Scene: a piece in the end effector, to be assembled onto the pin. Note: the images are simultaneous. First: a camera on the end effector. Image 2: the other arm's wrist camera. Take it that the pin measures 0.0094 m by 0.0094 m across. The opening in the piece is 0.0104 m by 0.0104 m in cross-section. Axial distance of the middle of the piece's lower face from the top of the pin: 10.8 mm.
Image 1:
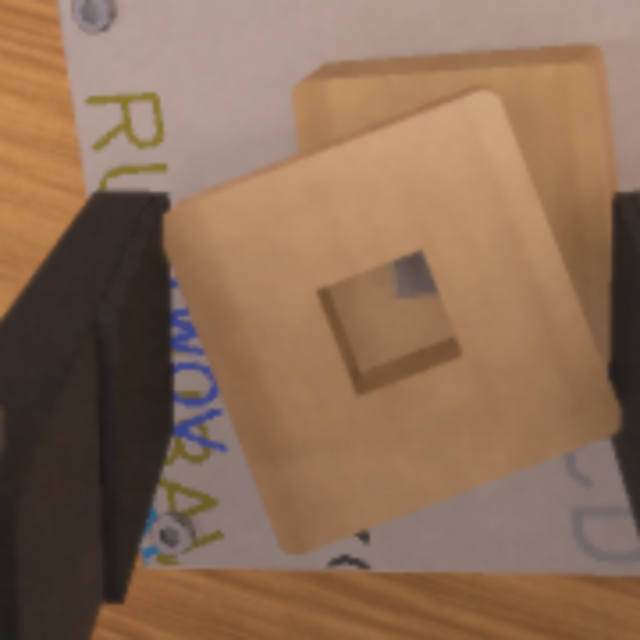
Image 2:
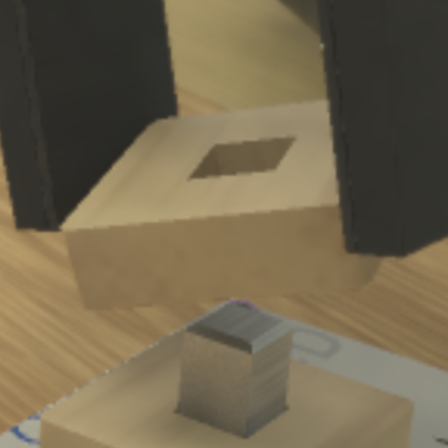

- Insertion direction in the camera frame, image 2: [-0.09, 0.92, 0.38]
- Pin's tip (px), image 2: (240, 321)
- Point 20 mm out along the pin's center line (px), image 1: (377, 328)
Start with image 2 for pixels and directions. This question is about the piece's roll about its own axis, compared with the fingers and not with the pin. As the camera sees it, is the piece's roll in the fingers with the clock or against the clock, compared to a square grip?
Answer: against the clock
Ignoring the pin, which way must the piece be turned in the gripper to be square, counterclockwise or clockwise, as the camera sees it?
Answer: It must be turned clockwise in the gripper.
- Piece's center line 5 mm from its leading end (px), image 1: (390, 312)
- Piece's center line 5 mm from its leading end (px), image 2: (252, 197)
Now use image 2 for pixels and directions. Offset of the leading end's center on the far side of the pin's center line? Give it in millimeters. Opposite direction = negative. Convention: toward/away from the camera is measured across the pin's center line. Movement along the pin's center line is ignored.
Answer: 0.2
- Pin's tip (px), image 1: (429, 256)
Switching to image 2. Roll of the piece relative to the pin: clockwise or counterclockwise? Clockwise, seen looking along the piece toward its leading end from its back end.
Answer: Counterclockwise
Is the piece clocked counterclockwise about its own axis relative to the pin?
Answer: Yes
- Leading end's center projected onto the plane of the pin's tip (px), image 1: (418, 265)
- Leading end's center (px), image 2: (261, 237)
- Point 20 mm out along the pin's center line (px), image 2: (255, 160)
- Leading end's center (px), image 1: (391, 302)
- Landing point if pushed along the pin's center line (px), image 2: (253, 322)
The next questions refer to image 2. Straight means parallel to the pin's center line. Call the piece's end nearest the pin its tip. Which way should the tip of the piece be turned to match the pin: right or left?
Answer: Left
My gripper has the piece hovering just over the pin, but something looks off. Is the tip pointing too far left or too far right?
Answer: Too far right.
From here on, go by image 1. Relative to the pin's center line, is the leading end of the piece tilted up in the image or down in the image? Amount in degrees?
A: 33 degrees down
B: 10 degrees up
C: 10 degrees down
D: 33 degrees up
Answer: C
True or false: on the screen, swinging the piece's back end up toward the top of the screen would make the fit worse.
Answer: True
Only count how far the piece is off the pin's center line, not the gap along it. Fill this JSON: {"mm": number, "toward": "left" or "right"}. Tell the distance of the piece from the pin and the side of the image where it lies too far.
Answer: {"mm": 1.1, "toward": "left"}
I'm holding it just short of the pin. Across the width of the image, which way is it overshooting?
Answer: To the left.
